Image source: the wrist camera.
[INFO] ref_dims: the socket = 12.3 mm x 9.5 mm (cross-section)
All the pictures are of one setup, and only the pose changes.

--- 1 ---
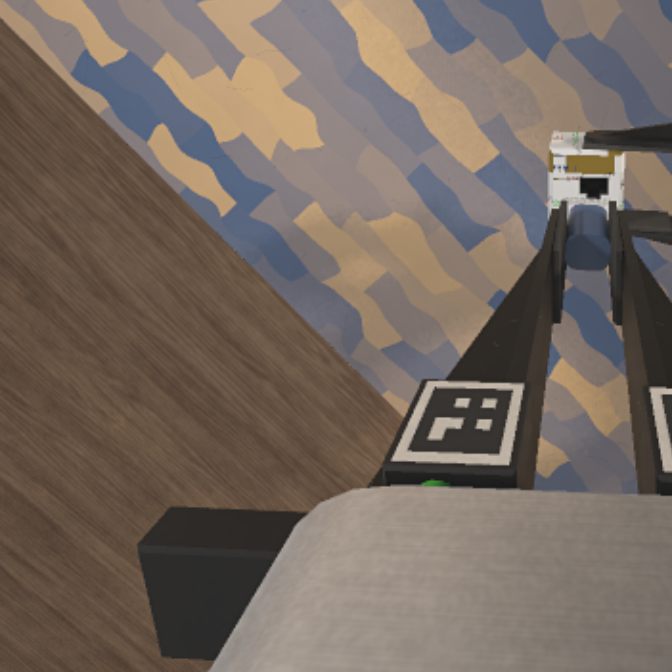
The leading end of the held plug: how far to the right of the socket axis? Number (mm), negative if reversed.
-3.1

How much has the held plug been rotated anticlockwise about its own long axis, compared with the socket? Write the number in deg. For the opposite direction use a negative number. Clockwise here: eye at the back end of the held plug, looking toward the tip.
-2

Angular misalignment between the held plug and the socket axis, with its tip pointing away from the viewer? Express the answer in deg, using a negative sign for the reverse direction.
0

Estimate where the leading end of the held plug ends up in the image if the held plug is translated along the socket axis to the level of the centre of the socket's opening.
[587, 189]

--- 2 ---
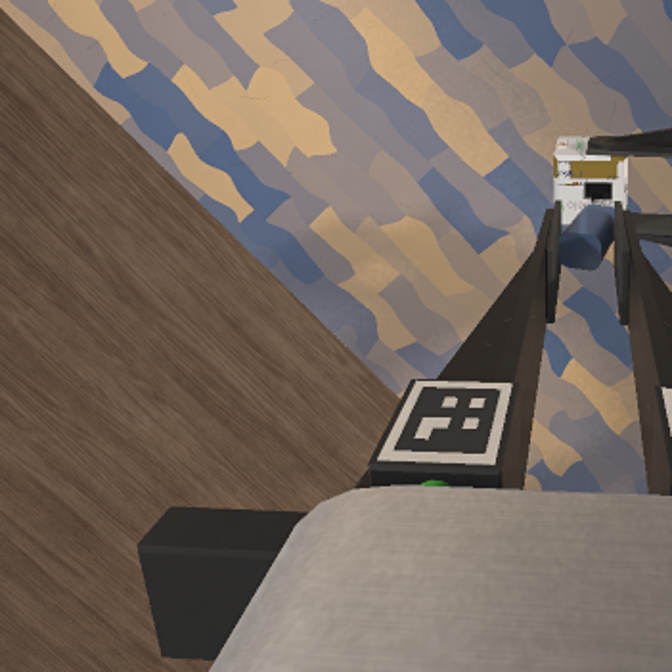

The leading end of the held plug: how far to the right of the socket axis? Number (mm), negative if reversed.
+4.0

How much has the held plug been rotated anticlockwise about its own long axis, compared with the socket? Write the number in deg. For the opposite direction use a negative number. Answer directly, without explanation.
0

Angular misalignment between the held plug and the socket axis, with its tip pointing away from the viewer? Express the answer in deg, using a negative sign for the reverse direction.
+2

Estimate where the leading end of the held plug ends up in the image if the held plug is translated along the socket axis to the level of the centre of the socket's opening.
[606, 186]

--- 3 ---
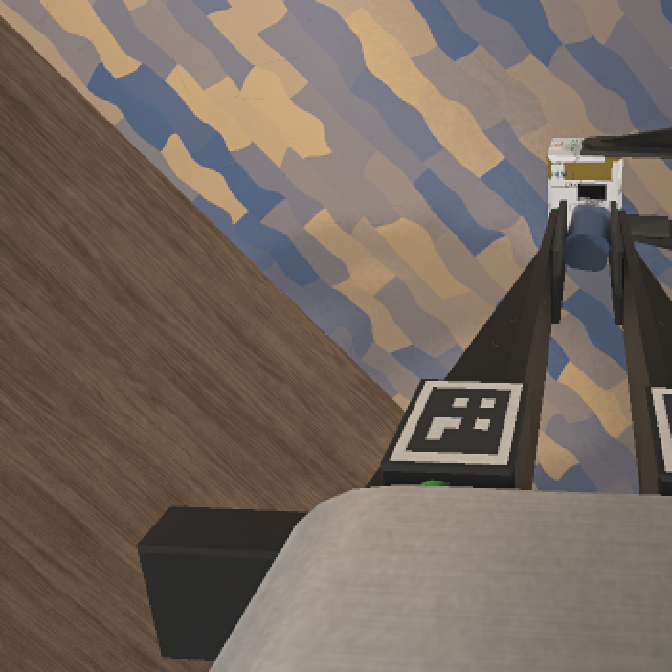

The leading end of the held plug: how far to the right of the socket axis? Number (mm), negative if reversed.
+0.1

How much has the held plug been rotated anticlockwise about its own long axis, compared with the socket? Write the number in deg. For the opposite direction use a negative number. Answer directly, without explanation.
-7

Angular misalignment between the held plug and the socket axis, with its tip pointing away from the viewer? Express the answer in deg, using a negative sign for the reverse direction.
0

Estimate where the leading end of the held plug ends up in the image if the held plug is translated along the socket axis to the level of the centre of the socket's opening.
[592, 188]

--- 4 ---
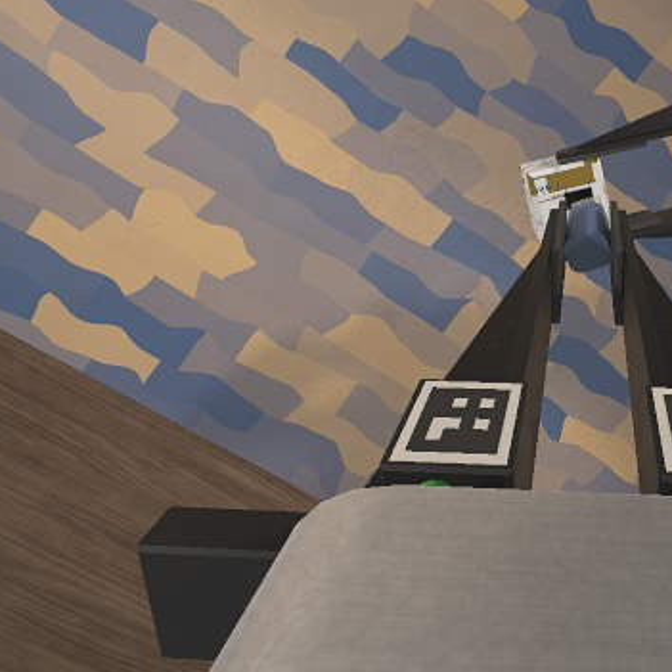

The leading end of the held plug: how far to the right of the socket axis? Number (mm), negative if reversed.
-1.6

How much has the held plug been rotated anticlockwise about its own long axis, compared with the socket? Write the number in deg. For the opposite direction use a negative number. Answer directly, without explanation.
+7

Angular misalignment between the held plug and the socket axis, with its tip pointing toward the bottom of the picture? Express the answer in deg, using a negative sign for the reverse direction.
-9

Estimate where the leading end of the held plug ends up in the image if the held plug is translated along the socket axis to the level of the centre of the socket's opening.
[575, 196]

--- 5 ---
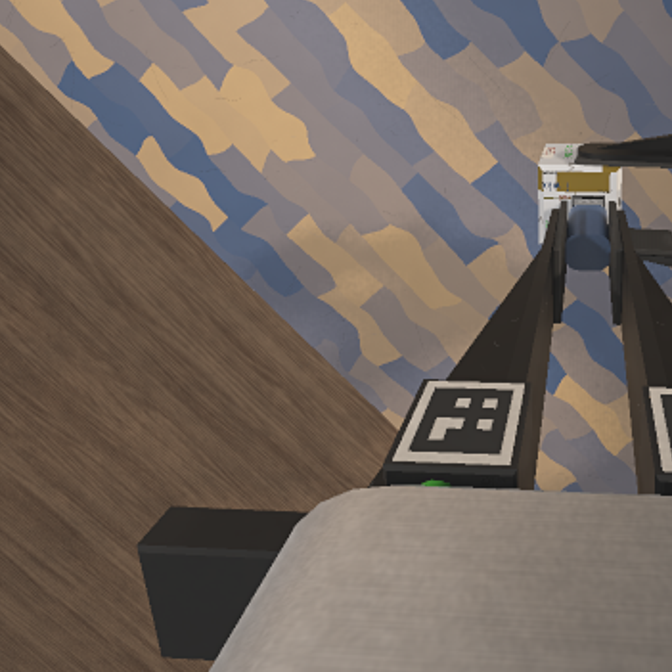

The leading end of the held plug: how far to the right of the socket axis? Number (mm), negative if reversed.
0.0

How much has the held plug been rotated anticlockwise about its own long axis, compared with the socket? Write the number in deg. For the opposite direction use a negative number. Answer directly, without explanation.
0

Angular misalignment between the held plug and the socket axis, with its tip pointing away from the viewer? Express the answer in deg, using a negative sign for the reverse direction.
0

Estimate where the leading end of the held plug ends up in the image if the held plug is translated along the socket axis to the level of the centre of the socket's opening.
[588, 205]

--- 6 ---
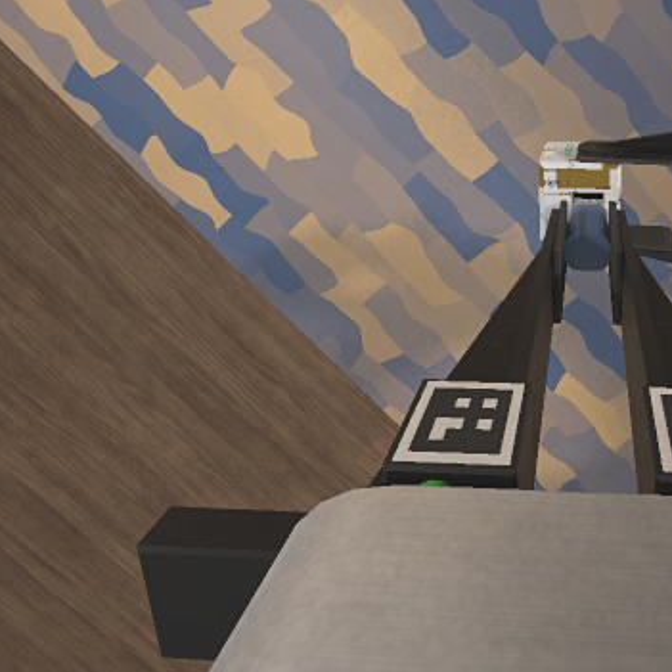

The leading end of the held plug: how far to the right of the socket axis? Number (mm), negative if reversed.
+0.3

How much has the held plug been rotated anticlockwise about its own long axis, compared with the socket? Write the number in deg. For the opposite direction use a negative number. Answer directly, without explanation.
0

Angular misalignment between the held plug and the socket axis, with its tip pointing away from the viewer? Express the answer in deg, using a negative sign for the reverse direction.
0

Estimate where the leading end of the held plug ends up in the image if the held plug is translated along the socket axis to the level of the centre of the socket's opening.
[588, 202]

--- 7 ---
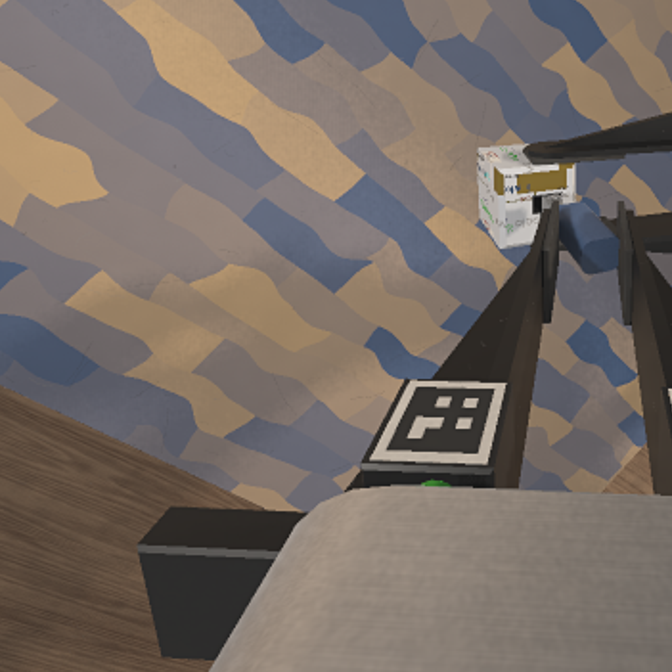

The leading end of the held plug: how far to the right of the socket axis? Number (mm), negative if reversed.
-0.1

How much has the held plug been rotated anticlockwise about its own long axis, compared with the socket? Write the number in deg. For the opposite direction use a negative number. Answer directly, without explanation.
+1

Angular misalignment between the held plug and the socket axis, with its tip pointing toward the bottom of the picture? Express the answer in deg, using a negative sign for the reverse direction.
-5

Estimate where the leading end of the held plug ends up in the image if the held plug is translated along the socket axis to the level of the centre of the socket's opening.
[547, 194]

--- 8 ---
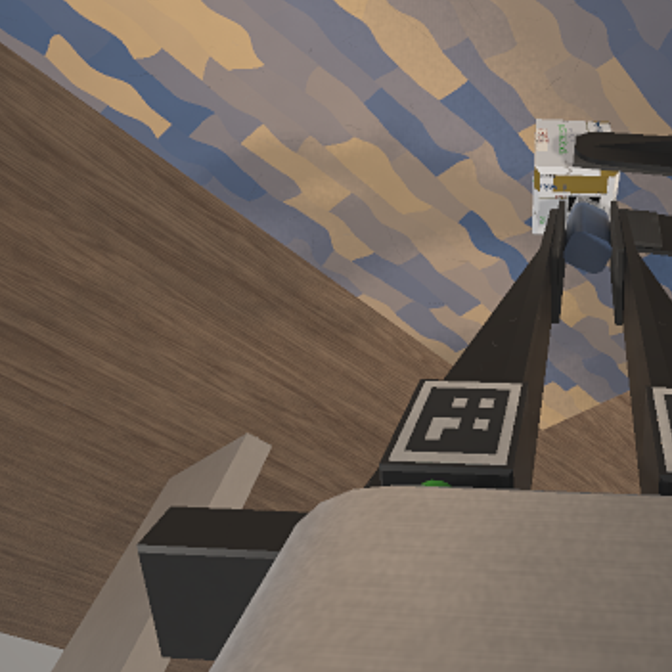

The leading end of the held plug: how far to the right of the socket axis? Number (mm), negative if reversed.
+1.7

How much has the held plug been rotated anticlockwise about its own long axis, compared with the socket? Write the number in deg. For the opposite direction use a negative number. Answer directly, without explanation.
-20

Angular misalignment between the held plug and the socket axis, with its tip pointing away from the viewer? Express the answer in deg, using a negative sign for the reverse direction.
+19

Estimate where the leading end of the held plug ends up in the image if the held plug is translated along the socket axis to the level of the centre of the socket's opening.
[587, 203]
